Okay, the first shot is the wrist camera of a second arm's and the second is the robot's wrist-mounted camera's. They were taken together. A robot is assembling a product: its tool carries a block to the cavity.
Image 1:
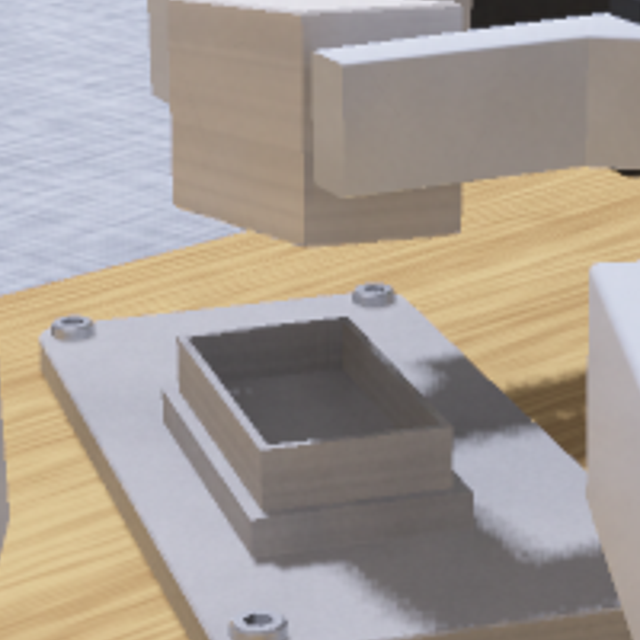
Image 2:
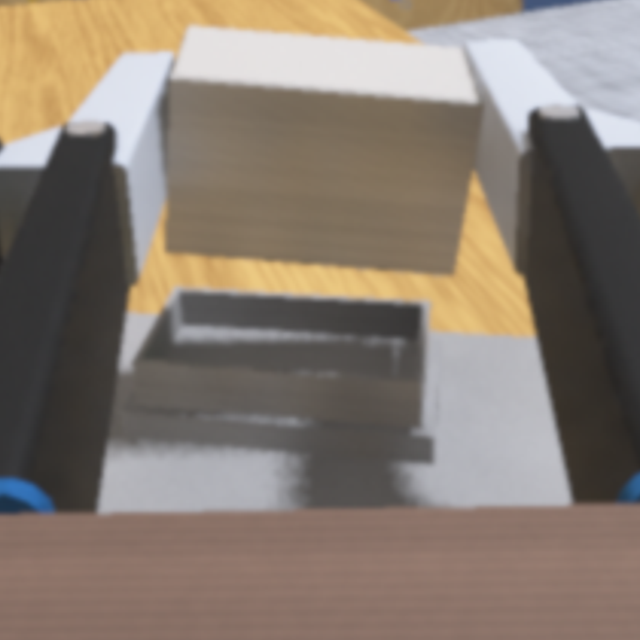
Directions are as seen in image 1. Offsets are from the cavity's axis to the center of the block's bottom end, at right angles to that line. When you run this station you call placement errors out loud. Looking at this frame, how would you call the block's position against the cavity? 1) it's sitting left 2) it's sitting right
2
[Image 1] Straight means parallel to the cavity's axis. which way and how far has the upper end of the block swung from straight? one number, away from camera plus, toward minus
+8°
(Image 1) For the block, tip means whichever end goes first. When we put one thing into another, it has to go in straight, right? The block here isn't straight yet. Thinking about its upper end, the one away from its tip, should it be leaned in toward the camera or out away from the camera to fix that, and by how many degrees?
In toward the camera, 8 degrees.
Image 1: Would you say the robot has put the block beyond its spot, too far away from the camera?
Yes
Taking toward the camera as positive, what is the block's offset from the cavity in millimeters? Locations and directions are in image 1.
-5.3 mm
